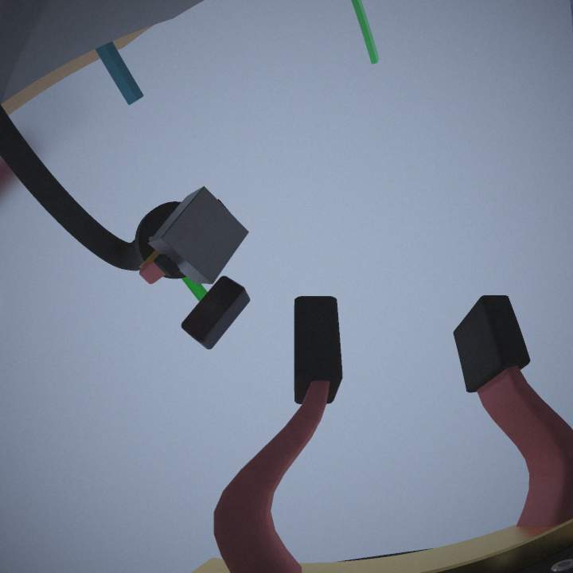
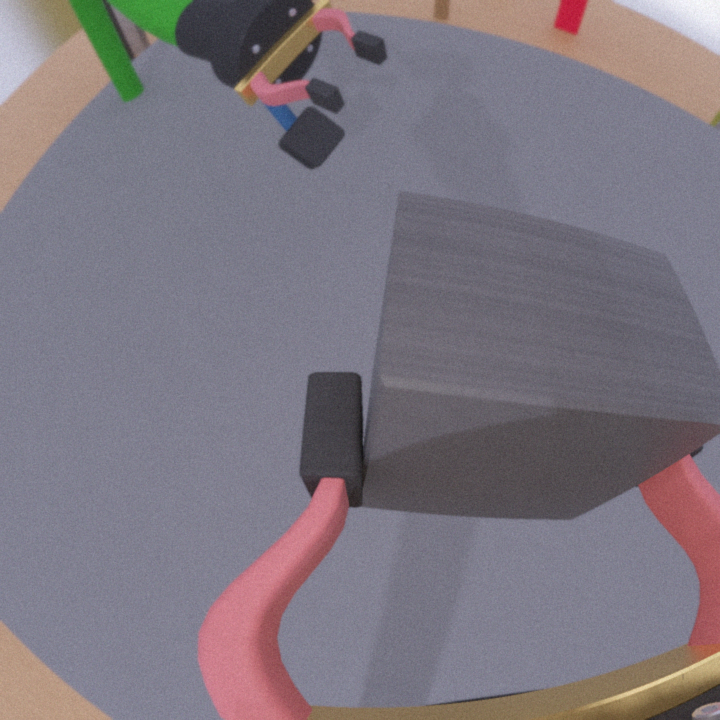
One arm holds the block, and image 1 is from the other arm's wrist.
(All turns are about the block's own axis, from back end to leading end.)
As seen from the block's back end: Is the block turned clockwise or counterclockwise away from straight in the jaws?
clockwise
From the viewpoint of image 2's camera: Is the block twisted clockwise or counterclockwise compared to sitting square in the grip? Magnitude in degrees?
clockwise, 5°
